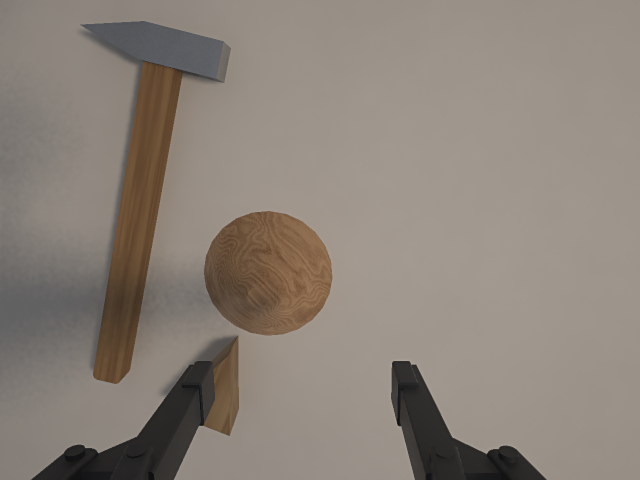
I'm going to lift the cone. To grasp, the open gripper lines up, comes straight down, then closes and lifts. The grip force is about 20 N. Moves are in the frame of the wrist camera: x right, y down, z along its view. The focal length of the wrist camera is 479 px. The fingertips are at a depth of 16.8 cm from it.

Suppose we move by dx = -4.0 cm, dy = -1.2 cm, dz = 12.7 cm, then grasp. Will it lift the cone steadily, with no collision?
No

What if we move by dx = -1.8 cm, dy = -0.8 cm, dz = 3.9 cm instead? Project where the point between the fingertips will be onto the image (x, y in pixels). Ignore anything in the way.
(264, 335)
